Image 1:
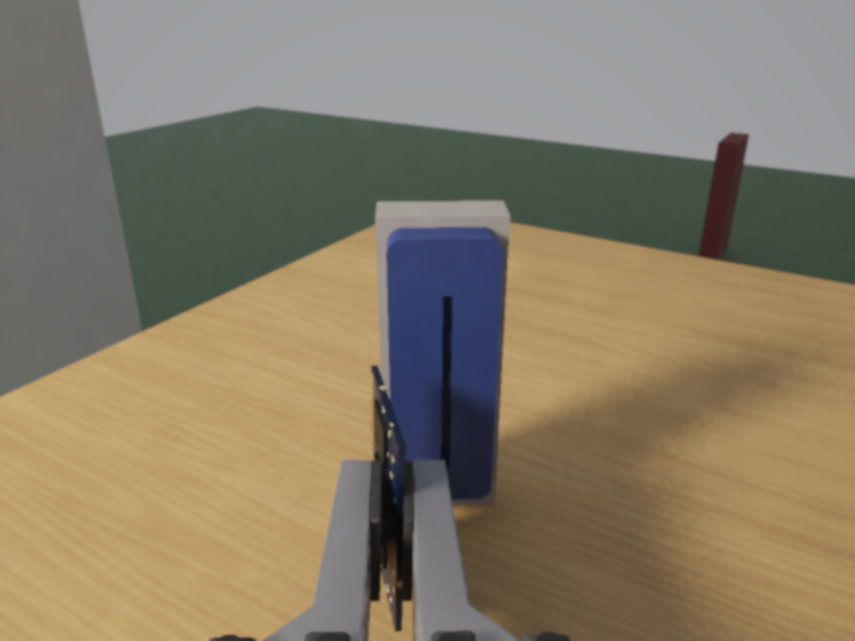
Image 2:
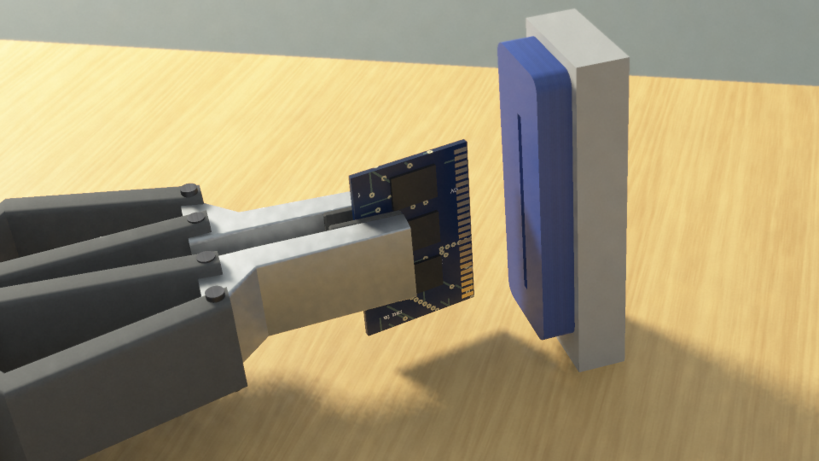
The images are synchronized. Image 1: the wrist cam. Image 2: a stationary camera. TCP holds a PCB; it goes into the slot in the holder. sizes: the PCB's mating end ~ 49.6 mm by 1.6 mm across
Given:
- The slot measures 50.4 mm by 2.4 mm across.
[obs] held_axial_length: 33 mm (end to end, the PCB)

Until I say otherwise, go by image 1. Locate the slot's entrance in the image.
(446, 388)
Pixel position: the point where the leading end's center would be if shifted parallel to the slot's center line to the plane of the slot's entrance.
(375, 432)
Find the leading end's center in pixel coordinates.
(374, 453)
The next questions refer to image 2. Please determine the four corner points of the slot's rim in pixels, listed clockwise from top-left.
(517, 112), (520, 117), (527, 290), (524, 285)
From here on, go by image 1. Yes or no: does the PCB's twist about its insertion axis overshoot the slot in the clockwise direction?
Yes
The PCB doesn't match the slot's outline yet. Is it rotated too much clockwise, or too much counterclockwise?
It's rotated too much clockwise.
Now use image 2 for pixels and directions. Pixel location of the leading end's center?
(469, 220)
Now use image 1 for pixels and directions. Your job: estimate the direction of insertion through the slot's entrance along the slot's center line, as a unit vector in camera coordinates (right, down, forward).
[-0.03, -0.43, 0.90]
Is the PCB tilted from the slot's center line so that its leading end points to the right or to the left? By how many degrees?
Left, 11 degrees
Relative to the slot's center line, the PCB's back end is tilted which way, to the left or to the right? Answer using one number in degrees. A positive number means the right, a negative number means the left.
11
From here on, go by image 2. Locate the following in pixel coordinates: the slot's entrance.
(522, 205)
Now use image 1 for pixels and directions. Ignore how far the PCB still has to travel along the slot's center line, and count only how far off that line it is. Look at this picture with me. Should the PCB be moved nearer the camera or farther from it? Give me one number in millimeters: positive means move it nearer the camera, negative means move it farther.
+12.9 mm
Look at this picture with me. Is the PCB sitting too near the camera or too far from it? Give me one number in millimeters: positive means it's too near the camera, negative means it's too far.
-12.9 mm
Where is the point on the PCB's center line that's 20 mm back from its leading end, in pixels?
(388, 505)
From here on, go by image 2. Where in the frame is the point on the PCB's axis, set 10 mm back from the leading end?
(436, 232)
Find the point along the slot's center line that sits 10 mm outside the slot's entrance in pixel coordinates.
(484, 213)
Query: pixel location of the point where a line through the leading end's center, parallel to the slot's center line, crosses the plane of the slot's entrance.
(500, 214)
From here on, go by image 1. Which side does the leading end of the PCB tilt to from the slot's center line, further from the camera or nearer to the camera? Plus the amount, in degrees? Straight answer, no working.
0 degrees
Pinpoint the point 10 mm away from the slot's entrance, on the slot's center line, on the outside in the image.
(448, 410)
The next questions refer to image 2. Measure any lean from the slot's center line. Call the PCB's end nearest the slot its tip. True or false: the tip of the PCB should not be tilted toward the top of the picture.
True
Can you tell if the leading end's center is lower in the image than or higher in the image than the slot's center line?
Lower
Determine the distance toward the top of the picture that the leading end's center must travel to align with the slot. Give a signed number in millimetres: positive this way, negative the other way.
1.0
